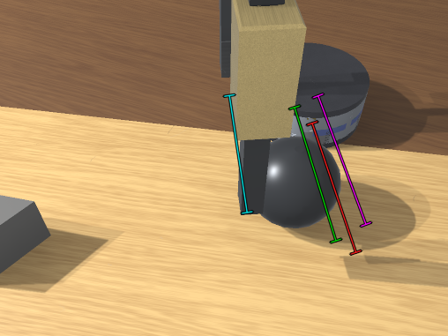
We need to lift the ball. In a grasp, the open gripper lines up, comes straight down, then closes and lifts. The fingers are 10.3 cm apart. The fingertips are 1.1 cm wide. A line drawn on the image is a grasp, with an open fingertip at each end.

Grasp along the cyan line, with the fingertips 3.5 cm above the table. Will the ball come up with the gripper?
No
